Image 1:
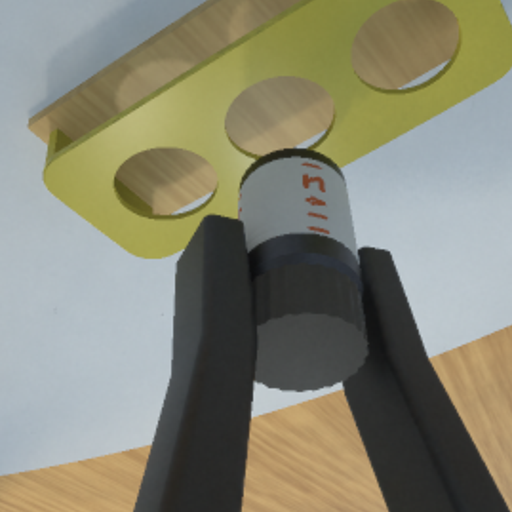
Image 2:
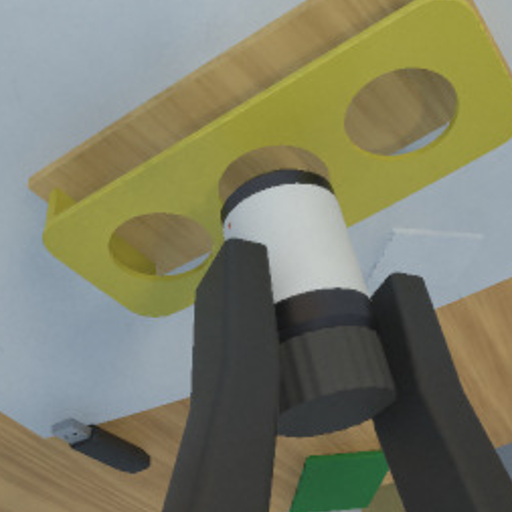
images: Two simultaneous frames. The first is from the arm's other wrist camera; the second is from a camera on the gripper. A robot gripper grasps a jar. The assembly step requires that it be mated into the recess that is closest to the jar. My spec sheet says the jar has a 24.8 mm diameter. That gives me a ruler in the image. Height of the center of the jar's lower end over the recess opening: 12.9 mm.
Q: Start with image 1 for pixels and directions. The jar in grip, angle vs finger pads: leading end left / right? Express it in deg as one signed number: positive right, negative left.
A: 9
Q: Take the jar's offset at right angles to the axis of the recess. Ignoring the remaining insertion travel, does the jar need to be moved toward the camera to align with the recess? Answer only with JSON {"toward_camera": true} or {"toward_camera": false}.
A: {"toward_camera": true}
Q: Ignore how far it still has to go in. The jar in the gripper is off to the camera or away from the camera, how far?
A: Away from the camera, 9.2 mm.
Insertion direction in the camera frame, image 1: [-0.06, -0.63, 0.78]
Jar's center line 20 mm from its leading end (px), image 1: (296, 245)
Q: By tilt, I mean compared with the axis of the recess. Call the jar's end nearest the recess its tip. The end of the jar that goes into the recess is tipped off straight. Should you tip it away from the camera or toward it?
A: toward
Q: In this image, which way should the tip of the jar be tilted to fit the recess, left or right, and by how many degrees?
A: Left, 5 degrees
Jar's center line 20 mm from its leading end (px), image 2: (297, 279)
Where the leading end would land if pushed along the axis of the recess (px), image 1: (284, 148)
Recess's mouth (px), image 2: (274, 187)
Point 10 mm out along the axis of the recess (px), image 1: (286, 149)
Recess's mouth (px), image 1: (280, 121)
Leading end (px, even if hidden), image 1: (292, 186)
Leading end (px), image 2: (275, 200)
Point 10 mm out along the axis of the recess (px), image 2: (279, 218)
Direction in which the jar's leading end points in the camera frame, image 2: [-0.18, -0.72, 0.68]
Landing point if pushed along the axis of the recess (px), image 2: (269, 159)
